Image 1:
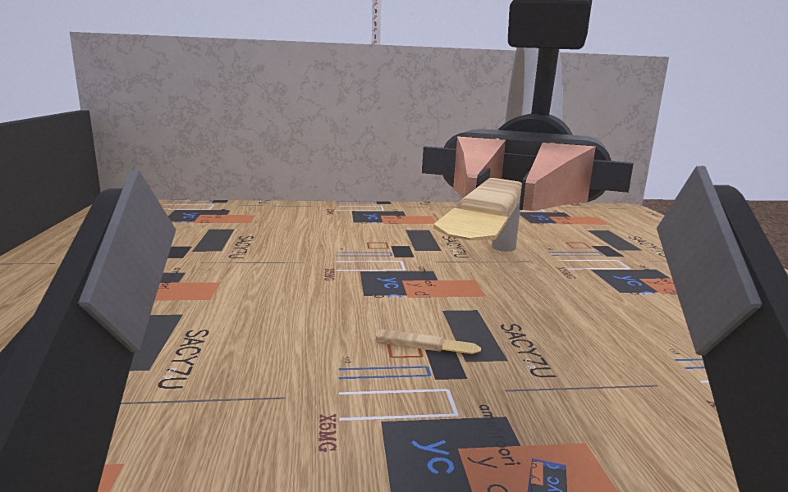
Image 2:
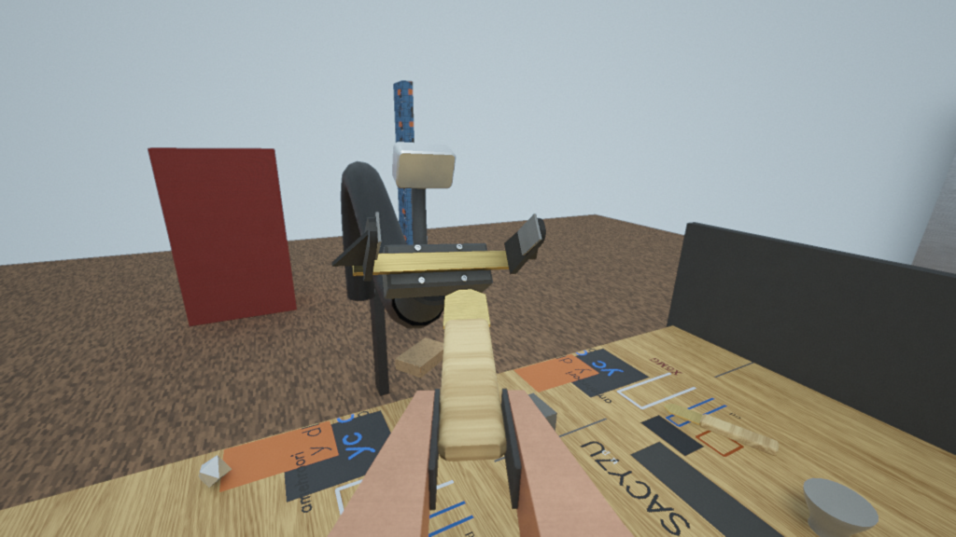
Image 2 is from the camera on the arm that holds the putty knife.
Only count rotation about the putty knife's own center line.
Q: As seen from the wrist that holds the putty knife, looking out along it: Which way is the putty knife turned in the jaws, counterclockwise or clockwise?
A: counterclockwise

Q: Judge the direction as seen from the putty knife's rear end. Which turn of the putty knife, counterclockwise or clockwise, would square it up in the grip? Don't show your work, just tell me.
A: clockwise
